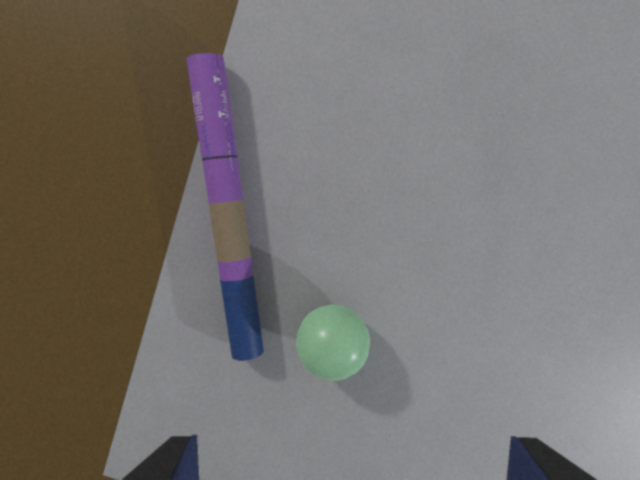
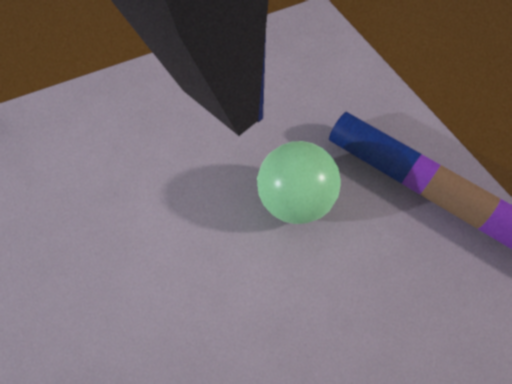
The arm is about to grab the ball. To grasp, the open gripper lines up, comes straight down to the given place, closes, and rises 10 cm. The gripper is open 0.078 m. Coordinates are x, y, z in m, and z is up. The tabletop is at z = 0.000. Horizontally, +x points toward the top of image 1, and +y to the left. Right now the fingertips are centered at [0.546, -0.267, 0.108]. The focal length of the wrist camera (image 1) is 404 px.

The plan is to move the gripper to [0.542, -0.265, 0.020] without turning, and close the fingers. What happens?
It's held firmly, and lifts cleanly.
